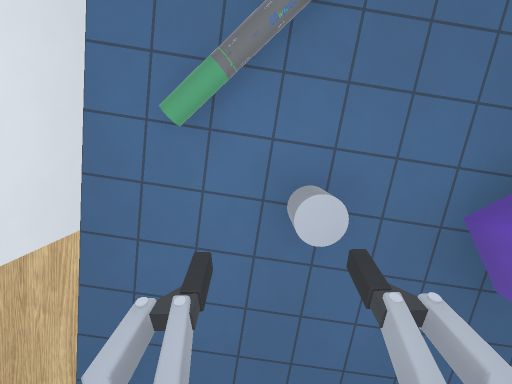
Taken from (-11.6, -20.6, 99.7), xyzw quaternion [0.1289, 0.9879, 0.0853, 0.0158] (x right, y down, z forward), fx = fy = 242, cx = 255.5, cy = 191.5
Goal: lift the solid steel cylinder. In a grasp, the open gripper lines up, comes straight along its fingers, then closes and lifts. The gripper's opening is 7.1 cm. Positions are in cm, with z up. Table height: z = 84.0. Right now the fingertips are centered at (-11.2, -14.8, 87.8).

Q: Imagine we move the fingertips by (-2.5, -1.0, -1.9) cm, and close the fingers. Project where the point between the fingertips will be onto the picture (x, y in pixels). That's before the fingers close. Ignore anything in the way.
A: (314, 220)

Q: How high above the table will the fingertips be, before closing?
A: 1.9 cm

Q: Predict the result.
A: It's held firmly, and lifts cleanly.
